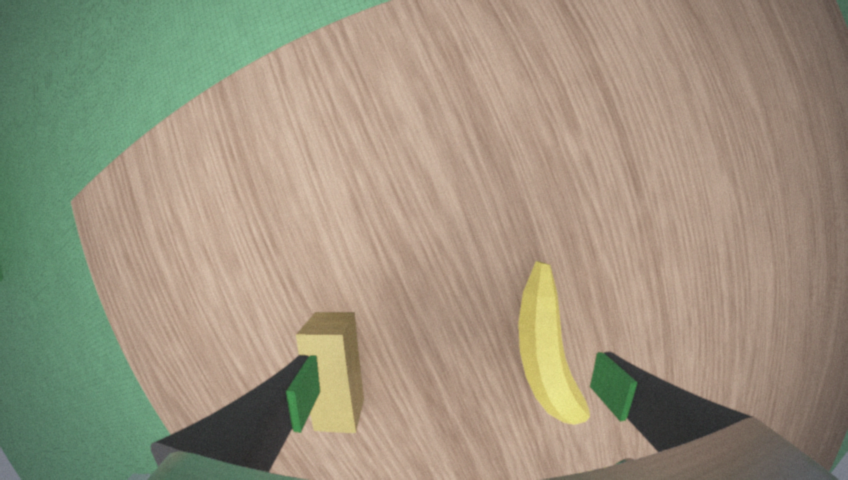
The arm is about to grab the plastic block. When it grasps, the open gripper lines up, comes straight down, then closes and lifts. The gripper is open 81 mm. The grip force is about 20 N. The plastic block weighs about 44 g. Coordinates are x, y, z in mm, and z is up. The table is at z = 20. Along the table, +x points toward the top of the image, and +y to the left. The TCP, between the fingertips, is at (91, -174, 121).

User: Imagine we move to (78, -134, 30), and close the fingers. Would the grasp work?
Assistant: No

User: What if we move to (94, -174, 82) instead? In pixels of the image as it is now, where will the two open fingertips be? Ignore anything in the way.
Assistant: (344, 317) and (550, 318)

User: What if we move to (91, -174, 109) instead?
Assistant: (328, 356) and (577, 354)

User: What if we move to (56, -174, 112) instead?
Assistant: (337, 445) and (564, 439)

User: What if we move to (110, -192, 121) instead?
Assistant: (377, 312) and (647, 306)
